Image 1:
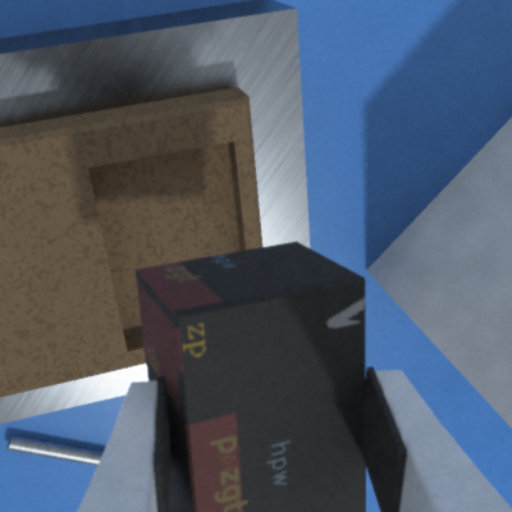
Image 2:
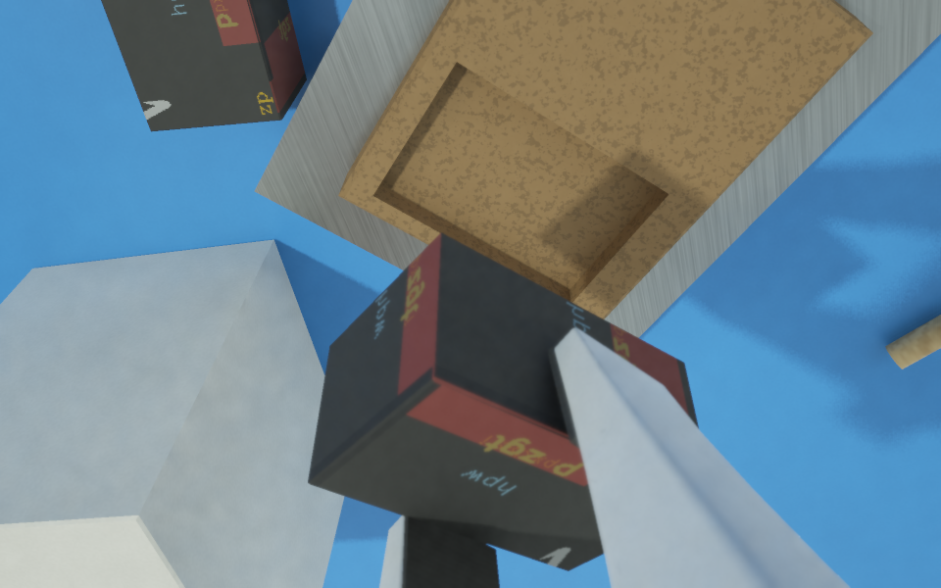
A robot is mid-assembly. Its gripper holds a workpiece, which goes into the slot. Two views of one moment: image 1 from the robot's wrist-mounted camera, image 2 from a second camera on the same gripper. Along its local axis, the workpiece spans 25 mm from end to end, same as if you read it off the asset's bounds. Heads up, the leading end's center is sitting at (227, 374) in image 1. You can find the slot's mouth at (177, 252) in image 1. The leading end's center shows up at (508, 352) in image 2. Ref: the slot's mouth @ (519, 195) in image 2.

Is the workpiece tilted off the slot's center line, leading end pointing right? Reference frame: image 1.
No

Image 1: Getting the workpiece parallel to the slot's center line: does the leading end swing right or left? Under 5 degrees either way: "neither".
Right

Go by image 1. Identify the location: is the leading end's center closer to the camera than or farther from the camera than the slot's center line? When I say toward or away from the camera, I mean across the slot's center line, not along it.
Farther

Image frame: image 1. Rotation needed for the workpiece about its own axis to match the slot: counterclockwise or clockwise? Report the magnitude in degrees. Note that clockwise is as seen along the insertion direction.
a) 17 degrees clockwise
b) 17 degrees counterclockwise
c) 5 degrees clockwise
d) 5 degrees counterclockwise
d

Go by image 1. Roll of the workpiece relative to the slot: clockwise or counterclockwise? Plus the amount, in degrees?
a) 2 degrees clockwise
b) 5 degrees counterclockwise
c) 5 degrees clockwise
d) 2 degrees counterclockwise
c

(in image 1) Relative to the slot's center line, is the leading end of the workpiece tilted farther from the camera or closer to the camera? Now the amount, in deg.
Farther, 7 degrees

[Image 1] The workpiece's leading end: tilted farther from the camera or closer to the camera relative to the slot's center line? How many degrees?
Farther, 7 degrees
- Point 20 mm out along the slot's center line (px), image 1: (193, 288)
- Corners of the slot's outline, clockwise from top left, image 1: (88, 167), (234, 141), (253, 323), (127, 351)
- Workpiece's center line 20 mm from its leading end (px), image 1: (269, 423)
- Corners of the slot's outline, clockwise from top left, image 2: (456, 61), (669, 194), (570, 304), (372, 195)
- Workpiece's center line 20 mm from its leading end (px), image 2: (512, 462)
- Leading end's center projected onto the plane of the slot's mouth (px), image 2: (514, 192)
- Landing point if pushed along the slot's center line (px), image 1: (178, 256)

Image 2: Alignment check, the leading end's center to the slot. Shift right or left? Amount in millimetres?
Right, 1.0 mm
